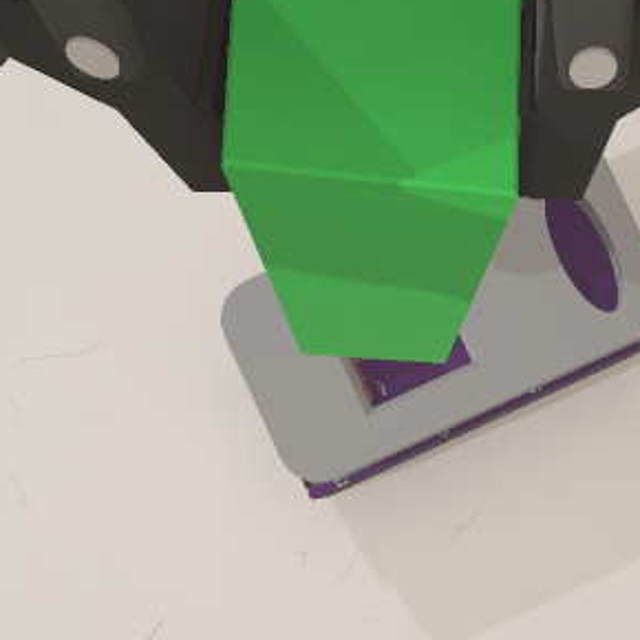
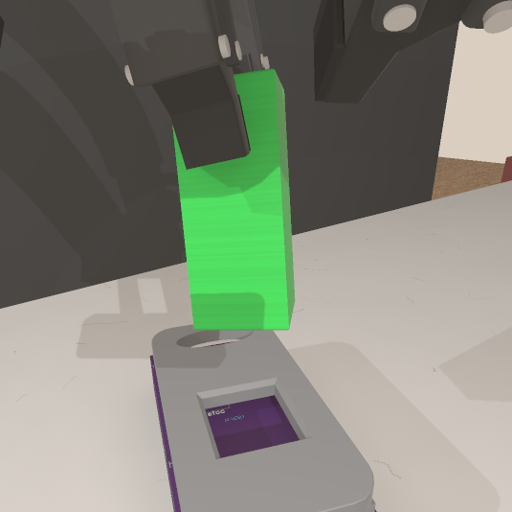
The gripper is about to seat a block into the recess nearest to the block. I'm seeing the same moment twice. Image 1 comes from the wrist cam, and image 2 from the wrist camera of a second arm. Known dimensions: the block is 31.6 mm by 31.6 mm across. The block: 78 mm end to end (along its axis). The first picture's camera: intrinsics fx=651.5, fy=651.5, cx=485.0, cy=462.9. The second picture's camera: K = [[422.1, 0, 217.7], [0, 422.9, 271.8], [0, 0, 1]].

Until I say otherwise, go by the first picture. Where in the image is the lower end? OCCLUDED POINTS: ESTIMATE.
(377, 291)

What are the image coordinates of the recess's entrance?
(397, 333)

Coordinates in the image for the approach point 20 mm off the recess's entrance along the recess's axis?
(387, 317)

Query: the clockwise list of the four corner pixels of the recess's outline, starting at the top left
(323, 306), (425, 258), (472, 360), (370, 408)

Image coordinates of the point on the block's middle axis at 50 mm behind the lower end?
(378, 174)

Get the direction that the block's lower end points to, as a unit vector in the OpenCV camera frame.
[-0.17, 0.09, 0.98]

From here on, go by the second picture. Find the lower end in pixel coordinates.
(248, 315)

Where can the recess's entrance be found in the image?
(250, 413)

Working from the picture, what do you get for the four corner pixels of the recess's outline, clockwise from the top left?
(201, 395), (274, 380), (306, 434), (220, 453)

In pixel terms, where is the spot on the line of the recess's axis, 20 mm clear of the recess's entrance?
(249, 371)

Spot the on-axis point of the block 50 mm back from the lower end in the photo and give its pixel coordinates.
(237, 173)

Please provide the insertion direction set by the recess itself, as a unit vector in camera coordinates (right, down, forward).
[0.04, 0.92, 0.39]

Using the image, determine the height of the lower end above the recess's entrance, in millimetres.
44 mm

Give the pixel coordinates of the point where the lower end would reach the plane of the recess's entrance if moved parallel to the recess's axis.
(249, 410)

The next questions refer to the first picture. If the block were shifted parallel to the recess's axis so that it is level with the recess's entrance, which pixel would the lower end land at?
(403, 331)

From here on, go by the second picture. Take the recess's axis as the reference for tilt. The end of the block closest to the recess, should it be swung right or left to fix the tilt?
It should be swung left.

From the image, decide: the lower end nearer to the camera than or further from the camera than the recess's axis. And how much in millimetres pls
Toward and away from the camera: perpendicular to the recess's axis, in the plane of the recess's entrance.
further, 2 mm

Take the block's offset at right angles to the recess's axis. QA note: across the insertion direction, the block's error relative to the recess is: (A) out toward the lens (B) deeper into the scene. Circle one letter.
B

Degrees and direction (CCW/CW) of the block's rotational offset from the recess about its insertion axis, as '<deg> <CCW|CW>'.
27 CW

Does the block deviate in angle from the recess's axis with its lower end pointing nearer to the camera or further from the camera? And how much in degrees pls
nearer, 11 degrees

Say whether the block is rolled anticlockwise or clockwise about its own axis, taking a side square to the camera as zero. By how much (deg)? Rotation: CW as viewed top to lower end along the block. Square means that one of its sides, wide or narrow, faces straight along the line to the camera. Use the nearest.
clockwise, 11 degrees

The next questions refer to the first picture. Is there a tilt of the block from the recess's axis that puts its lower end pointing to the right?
no

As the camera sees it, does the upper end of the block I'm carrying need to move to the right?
No
